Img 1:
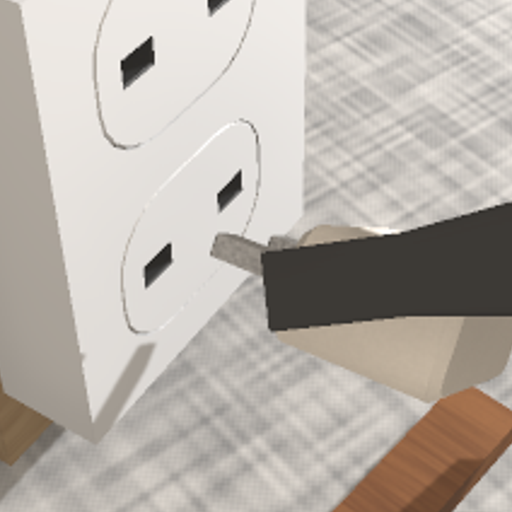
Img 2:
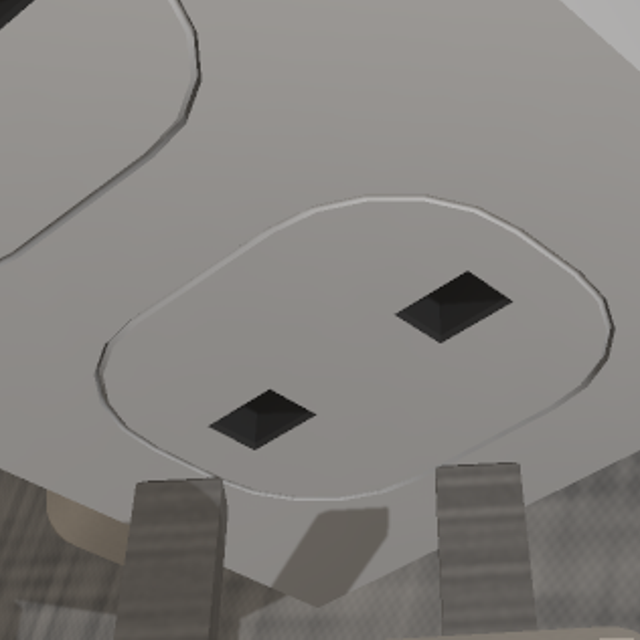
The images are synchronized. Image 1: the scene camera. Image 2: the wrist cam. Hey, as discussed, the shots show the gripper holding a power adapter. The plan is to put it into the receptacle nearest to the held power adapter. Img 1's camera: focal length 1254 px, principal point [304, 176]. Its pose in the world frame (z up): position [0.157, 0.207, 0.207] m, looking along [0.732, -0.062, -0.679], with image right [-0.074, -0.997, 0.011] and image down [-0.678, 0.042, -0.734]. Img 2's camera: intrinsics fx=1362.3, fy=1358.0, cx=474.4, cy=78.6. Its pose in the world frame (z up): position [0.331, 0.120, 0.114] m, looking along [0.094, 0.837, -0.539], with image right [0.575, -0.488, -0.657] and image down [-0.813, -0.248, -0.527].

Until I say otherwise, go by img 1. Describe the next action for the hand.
Swing the power adapter's rear end 3° down in the image, pivoting on its tip. Twist it 42° counterclockwise, as seen from its rear end. Shift the power adapter 1.2 mm down in the image and 1.8 mm away from the camera. Then guide it straight in.
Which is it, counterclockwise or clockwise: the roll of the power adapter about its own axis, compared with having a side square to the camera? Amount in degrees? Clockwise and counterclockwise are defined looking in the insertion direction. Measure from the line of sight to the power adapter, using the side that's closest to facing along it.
Counterclockwise, 8°
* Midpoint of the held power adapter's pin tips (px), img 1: [248, 244]
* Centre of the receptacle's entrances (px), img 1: [195, 227]
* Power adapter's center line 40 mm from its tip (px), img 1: [458, 326]
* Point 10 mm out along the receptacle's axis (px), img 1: [241, 249]
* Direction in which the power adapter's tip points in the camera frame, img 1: [-0.87, -0.31, 0.38]
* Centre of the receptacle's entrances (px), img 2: [354, 366]
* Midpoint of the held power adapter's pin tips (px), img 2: [331, 483]
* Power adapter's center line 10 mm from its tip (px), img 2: [328, 607]
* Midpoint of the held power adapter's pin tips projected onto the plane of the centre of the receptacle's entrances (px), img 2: [334, 356]
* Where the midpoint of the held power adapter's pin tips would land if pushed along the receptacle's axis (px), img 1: [194, 219]
